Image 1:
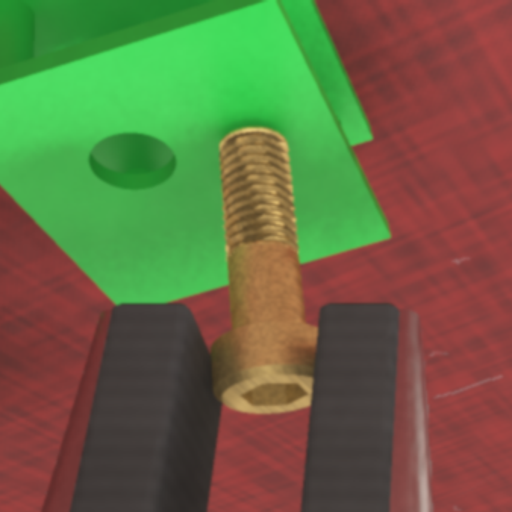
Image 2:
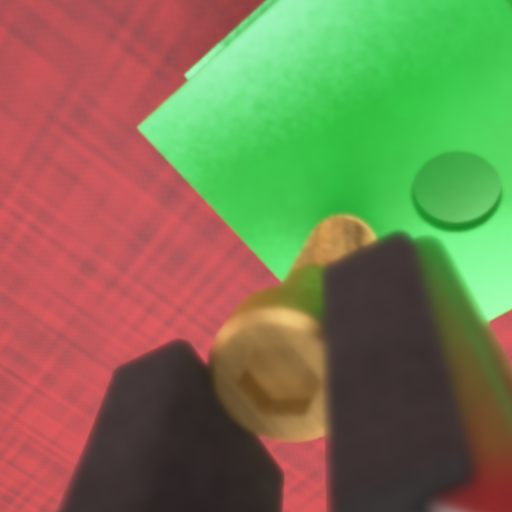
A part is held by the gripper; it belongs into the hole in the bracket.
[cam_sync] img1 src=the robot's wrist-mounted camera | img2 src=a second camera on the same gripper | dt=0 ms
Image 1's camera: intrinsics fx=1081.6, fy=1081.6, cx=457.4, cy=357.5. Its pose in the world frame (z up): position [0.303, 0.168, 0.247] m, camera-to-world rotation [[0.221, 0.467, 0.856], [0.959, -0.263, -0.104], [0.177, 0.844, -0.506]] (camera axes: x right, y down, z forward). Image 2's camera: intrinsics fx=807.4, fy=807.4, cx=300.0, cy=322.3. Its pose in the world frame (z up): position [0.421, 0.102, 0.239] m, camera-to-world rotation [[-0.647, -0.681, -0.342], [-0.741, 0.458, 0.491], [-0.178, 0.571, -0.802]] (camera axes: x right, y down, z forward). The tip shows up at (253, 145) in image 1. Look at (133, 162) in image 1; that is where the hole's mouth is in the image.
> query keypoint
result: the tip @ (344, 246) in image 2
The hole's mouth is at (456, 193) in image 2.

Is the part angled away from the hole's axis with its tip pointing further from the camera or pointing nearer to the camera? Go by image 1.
Nearer

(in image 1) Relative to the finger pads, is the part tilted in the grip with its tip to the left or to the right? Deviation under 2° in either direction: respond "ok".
Left

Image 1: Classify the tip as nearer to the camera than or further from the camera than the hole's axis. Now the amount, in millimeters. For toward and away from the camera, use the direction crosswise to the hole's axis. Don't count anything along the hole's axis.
3.1 mm nearer

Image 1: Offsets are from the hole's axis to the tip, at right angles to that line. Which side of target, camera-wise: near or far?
Near.
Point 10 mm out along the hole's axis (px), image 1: (135, 230)
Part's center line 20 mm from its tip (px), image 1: (267, 302)
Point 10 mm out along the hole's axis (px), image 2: (453, 239)
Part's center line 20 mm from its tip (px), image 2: (306, 324)
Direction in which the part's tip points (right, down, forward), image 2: [0.22, -0.44, 0.87]
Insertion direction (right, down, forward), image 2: [0.18, -0.57, 0.80]
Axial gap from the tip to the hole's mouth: 0.7 mm
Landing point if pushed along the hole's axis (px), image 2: (344, 243)
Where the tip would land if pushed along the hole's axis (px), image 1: (252, 140)

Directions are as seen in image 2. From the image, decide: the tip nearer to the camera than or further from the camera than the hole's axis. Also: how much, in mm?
8.2 mm further

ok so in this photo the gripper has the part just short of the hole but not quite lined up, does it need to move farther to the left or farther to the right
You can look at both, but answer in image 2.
farther to the right
